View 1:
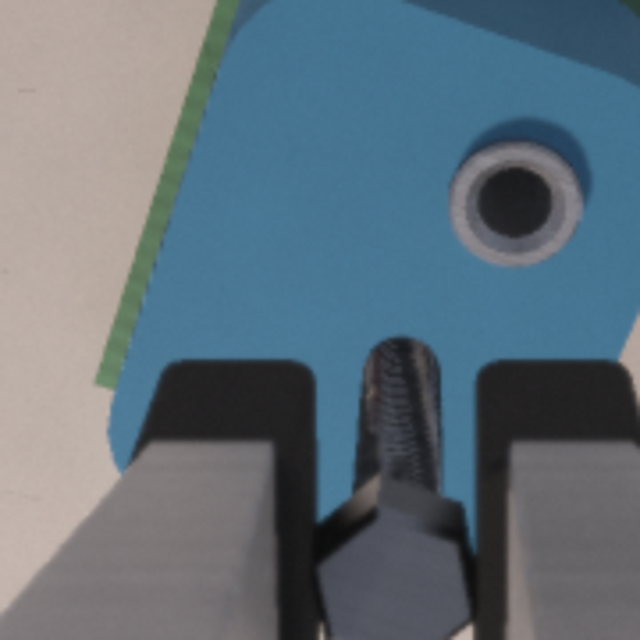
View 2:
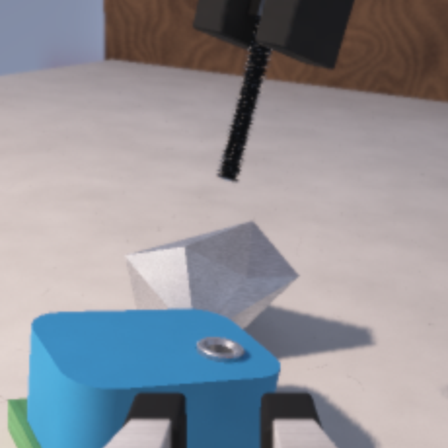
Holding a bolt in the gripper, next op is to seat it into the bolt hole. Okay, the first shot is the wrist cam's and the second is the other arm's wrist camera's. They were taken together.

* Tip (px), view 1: (401, 371)
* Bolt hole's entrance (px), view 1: (515, 207)
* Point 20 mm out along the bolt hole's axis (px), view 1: (521, 296)
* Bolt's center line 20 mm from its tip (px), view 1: (398, 464)
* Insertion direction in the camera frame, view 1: [0.01, -0.46, 0.89]
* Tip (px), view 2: (226, 179)
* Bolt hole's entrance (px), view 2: (221, 346)
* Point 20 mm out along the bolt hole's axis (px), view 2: (234, 272)
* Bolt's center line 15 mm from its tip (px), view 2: (243, 115)
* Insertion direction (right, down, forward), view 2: [-0.17, 0.87, 0.46]
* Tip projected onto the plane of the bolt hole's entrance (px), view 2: (202, 330)
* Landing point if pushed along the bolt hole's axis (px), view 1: (410, 178)
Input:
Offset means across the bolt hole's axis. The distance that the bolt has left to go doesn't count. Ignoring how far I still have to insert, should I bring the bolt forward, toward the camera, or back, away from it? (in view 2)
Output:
I should bring it forward.
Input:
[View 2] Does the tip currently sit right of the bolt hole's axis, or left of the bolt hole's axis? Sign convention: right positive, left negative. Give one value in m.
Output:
-0.0057
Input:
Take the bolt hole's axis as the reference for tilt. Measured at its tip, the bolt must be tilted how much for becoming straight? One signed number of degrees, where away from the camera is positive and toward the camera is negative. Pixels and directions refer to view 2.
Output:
+6°
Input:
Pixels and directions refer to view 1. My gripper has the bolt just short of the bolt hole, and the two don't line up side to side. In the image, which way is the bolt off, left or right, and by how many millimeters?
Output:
Left, 9.7 mm
